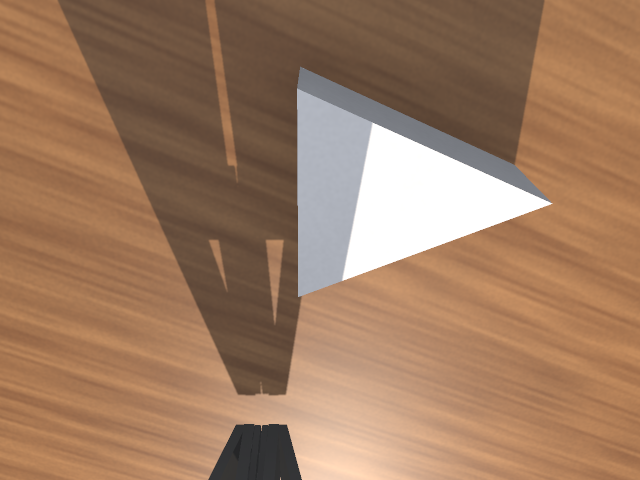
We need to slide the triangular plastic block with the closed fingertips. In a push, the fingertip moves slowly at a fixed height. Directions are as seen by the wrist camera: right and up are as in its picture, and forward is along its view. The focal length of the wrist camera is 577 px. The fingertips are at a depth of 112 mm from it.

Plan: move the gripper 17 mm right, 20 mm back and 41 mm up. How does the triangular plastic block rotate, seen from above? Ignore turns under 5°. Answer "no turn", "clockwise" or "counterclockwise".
clockwise
